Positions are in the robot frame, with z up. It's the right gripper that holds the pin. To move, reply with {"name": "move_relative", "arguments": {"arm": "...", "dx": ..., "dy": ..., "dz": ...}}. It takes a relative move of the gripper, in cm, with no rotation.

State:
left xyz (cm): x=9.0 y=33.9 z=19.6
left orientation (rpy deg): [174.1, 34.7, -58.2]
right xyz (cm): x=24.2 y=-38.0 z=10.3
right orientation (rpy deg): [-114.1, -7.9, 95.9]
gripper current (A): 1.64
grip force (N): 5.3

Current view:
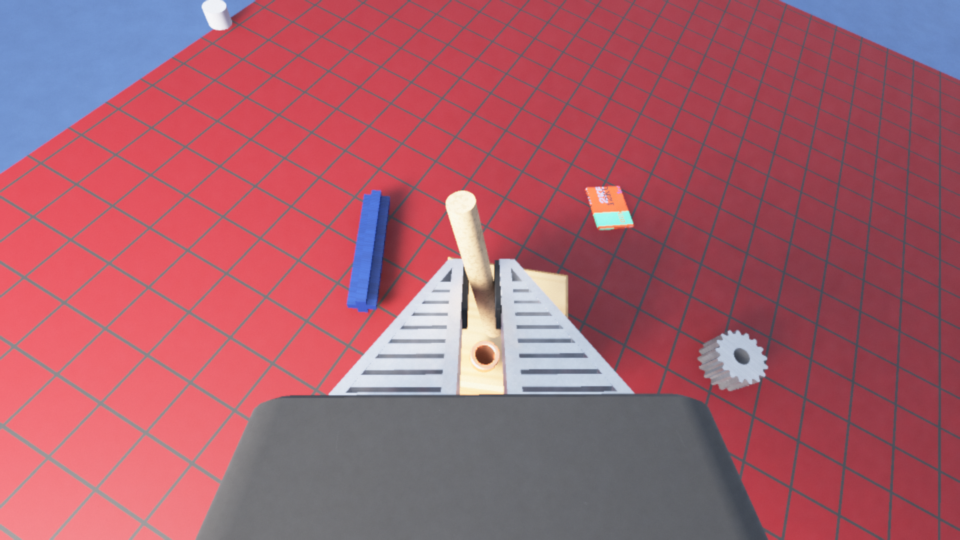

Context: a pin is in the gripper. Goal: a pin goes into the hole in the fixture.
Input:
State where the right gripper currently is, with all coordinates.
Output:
x=24.2 y=-38.0 z=10.3
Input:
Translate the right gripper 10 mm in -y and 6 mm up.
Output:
{"name": "move_relative", "arguments": {"arm": "right", "dx": 0.0, "dy": -1.0, "dz": 0.6}}
